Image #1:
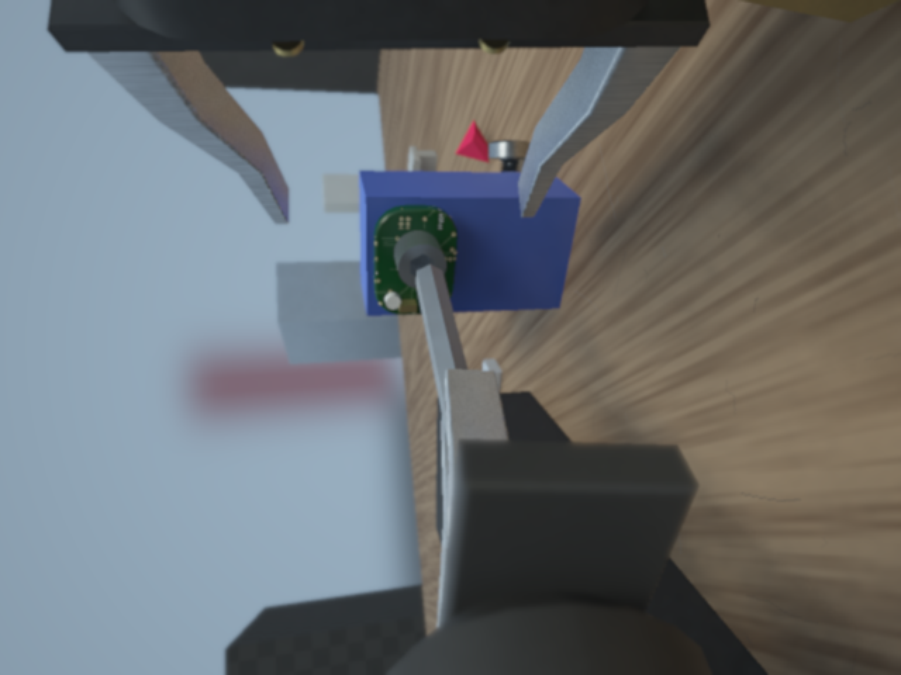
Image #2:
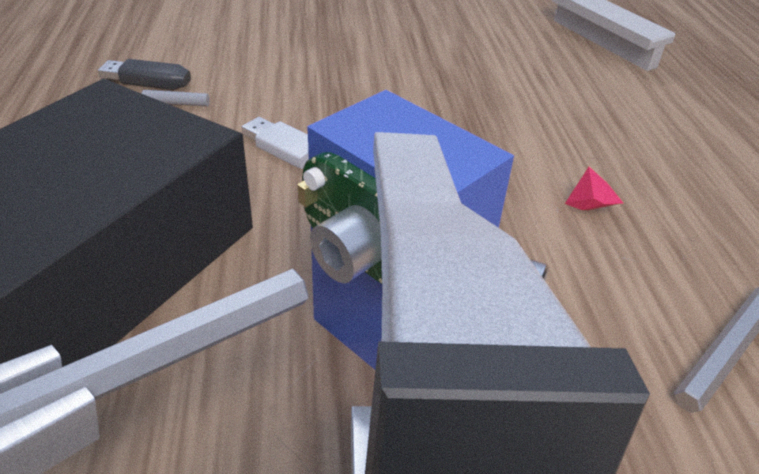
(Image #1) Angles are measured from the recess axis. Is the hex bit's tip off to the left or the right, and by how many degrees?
The right, 5°
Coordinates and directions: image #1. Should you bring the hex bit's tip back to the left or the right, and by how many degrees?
The left, 5°
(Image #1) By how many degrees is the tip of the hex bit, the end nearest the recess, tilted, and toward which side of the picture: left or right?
5° to the right
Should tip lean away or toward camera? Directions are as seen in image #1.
away
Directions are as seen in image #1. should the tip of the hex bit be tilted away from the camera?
yes
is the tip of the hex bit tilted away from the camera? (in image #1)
no
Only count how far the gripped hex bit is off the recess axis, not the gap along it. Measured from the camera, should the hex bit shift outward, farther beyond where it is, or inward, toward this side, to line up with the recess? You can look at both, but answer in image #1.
Outward
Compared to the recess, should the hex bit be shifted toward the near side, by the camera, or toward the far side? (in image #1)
Toward the far side, 3 mm.
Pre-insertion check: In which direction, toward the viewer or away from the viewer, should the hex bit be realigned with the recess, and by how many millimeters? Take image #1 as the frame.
Away from the viewer, 3 mm
